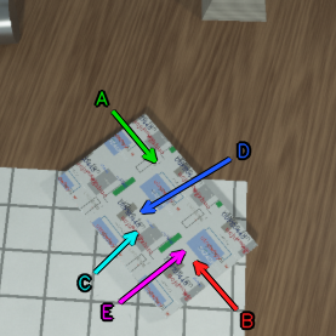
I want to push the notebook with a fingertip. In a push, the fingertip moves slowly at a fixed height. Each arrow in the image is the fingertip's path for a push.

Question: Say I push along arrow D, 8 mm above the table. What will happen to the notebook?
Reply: It slides, and turns counterclockwise by about 20° (seen from above).
